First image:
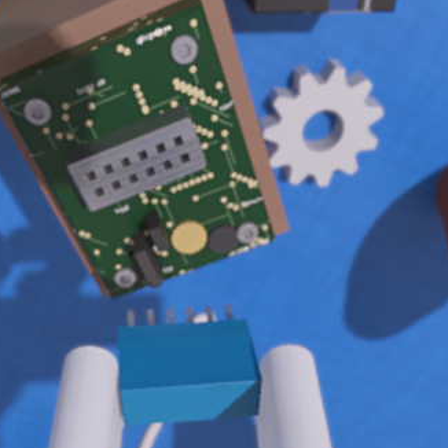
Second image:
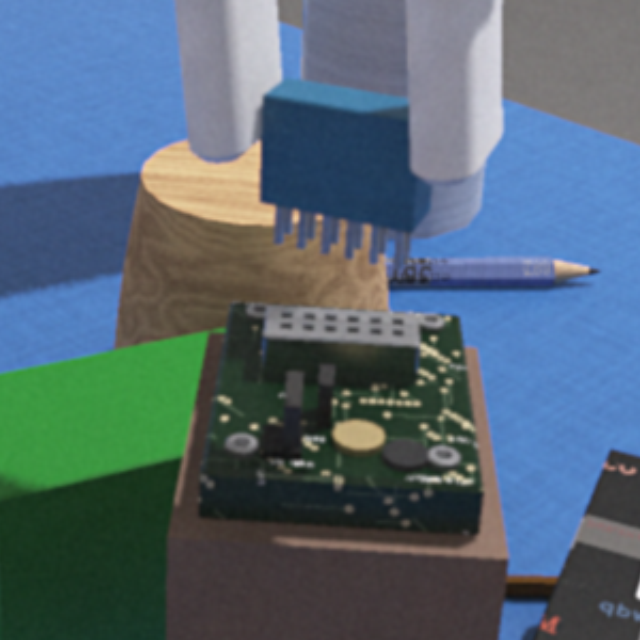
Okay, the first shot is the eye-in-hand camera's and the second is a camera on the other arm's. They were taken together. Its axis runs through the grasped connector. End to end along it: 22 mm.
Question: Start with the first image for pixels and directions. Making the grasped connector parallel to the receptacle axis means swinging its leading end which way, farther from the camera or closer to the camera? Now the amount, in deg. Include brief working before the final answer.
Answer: If it were straight, the grasped connector would be seen about 38° from end-on
It's seen about 38° from end-on
Its rear end leans 38 - 38 = 0°
=> 0°

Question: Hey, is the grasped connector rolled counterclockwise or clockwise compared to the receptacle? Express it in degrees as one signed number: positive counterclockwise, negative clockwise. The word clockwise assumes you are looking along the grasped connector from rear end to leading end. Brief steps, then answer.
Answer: Across its leading end, its midline runs from (128, 321) to (230, 314)
Matched to the receptacle, that would run from (132, 334) to (227, 300)
So it's rolled about 20° clockwise
=> -20

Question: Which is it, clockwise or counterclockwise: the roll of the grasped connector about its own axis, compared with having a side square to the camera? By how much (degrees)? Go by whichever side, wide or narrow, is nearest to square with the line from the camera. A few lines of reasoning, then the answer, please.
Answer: Across its leading end, its midline runs from (128, 321) to (230, 314)
Square to the camera, that would run from (129, 324) to (229, 310)
So it's rolled about 6° clockwise
=> clockwise, 6°

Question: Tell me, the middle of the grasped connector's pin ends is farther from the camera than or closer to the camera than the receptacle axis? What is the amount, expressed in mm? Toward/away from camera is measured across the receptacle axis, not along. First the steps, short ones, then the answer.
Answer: The first image: leading end at (179, 317), receptacle at (138, 167)
The second image: leading end at (341, 250), receptacle at (342, 323)
Let g be the gap along the axis, d the offset away from the first image's camera, and s the offset to the right in the first image
s ≈ 4.0 mm
In the first image it looks 26.5 mm out along the axis: 0.43 g + 0.9 d - 0.03 s = 26.5
In the second image it looks 10.1 mm out along the axis: 0.88 g - 0.47 d - 0.12 s = 10.1
Solving: g = 22.2 mm, d = 19.0 mm
=> farther, 19.0 mm
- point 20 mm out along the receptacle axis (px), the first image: (143, 221)
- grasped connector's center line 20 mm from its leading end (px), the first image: (190, 394)
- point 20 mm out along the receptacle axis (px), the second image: (349, 207)
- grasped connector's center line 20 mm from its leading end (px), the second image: (349, 114)
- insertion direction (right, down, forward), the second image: [-0.04, 0.92, 0.40]
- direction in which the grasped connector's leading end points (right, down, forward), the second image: [-0.04, 0.92, 0.40]
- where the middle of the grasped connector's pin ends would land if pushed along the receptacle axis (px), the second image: (332, 388)
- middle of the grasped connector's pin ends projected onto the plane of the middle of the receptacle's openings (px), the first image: (169, 252)

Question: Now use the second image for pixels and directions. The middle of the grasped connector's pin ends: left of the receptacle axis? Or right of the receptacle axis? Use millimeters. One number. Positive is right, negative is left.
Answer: -0.8
